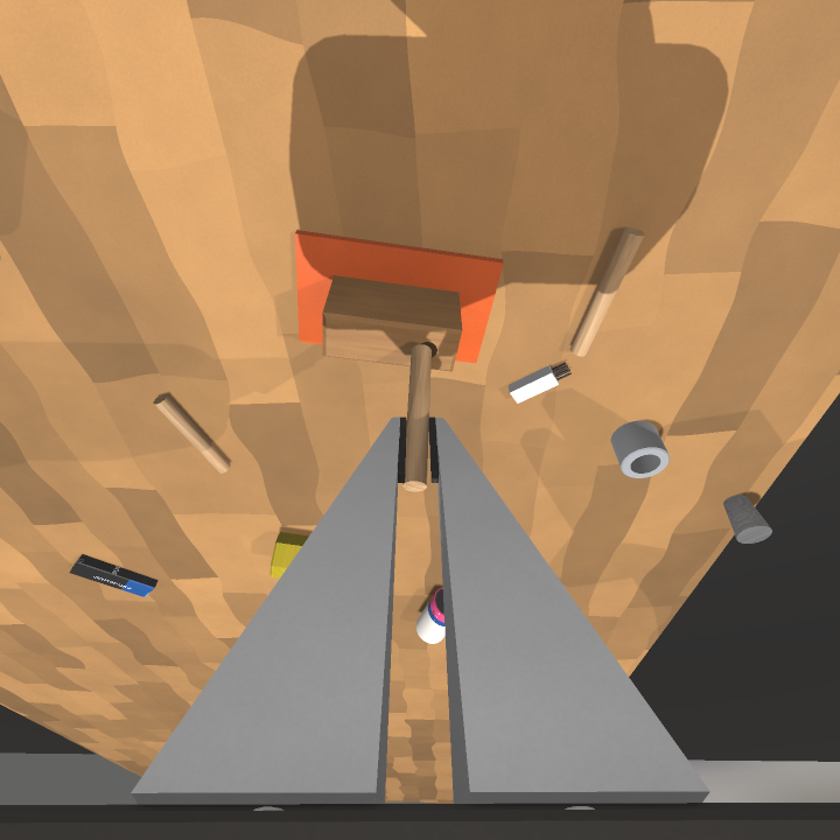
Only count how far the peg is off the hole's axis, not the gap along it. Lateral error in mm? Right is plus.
-2.2 mm
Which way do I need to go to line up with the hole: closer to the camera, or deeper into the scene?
Deeper into the scene.
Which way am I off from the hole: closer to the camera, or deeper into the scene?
Closer to the camera.
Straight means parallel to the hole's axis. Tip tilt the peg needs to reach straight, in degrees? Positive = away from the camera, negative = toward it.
+13°
